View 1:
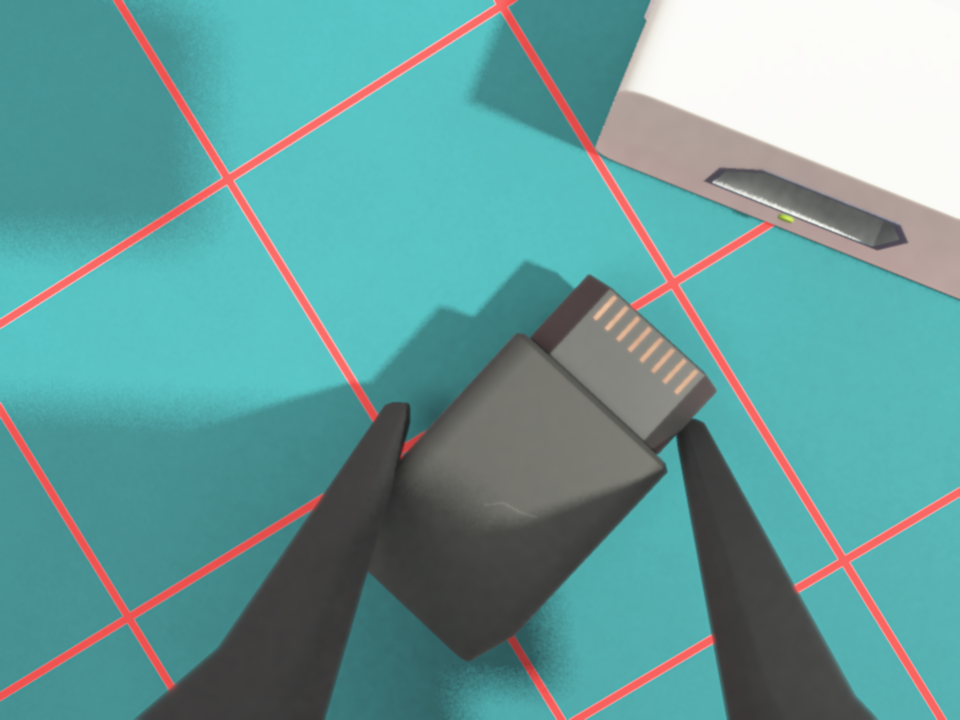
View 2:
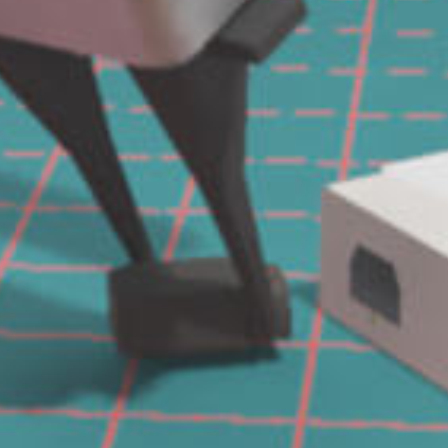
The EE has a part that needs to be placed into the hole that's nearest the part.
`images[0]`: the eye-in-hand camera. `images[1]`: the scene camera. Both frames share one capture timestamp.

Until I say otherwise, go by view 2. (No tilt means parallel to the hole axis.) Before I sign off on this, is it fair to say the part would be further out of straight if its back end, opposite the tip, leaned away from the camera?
Yes
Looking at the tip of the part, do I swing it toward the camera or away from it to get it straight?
Away
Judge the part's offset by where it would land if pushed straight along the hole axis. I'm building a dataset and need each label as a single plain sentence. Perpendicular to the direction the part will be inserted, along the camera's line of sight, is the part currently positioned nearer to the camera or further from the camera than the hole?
It is positioned further from the camera.
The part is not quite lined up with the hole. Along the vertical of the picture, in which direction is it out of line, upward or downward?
Upward
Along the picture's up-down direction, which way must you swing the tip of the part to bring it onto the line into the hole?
Upward
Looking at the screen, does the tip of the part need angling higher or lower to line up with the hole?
Higher
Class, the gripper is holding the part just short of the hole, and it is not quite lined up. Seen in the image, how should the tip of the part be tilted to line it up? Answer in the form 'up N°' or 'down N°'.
up 9°
